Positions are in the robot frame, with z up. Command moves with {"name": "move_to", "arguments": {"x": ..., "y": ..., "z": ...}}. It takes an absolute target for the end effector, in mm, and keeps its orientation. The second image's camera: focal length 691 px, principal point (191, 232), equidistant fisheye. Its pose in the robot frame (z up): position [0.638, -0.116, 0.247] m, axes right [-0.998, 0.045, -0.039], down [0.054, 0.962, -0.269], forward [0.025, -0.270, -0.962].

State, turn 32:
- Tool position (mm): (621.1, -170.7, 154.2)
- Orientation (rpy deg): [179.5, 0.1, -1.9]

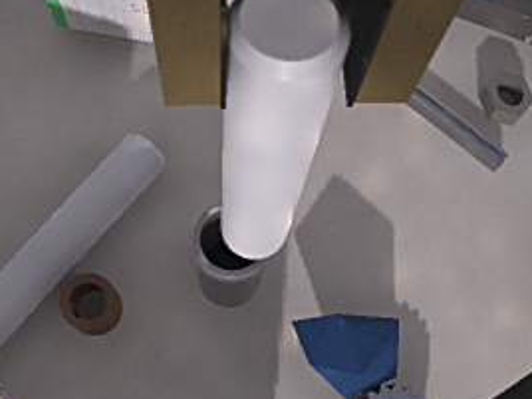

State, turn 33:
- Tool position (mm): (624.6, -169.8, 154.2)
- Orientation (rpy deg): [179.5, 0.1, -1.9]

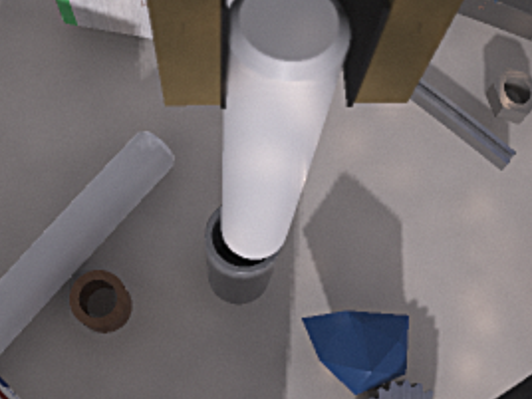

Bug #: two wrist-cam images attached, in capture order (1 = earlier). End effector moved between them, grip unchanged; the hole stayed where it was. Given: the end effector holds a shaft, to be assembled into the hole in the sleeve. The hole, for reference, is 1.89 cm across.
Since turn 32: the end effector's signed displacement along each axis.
(3.5, 0.9, 0.0)
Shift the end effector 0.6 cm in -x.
{"name": "move_to", "arguments": {"x": 618.6, "y": -169.8, "z": 154.2}}
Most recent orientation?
[179.5, 0.1, -1.9]
